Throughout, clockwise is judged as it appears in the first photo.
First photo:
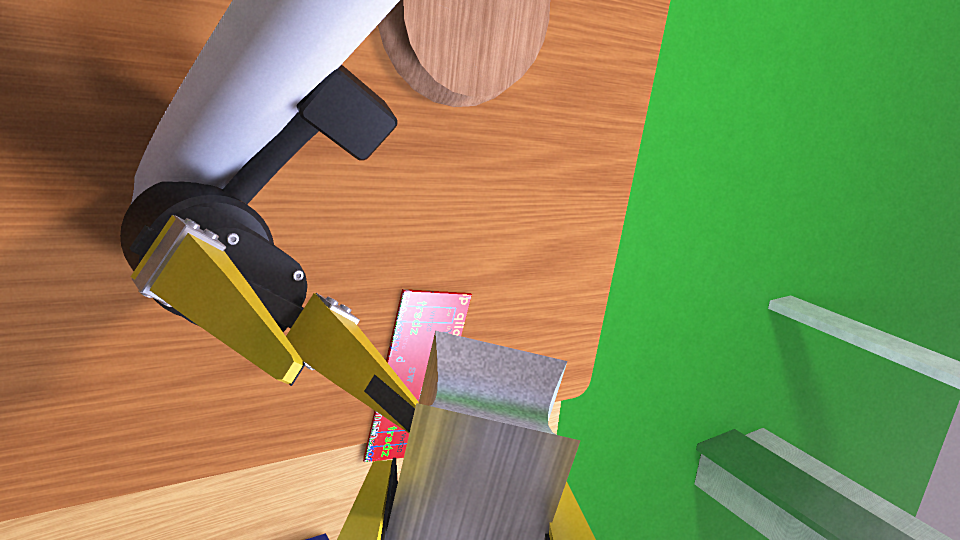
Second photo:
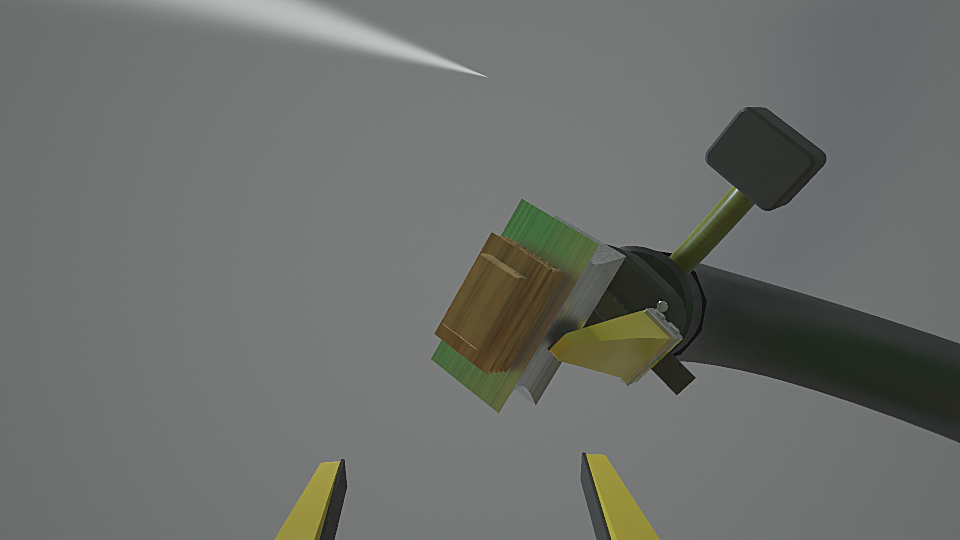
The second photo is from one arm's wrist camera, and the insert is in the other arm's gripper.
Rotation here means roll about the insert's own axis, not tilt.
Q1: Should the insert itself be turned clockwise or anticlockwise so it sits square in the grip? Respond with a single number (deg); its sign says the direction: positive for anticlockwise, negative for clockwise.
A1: 14
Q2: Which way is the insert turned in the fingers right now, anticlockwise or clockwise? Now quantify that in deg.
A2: 14° clockwise
